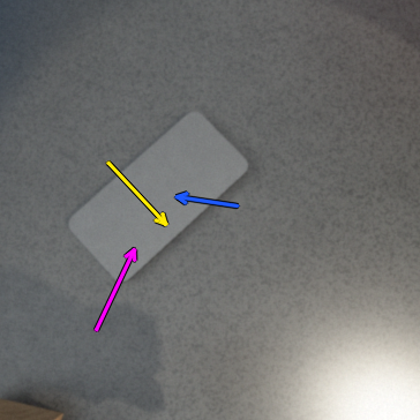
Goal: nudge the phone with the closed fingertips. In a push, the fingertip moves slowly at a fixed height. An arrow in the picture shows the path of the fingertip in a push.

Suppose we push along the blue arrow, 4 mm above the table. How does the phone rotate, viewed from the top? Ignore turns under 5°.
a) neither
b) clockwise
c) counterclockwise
c
